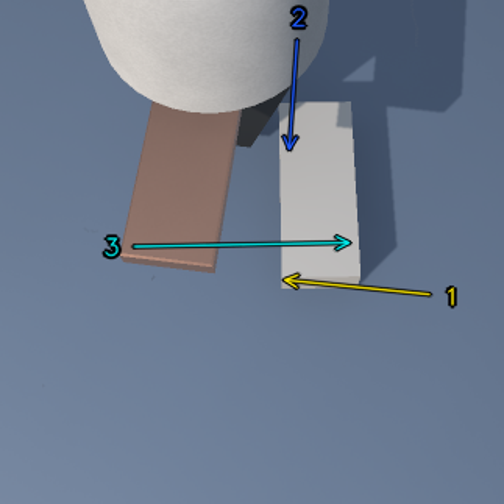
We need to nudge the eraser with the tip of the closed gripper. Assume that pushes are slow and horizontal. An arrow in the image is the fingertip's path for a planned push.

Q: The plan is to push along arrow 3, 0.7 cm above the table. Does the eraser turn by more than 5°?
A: Yes.
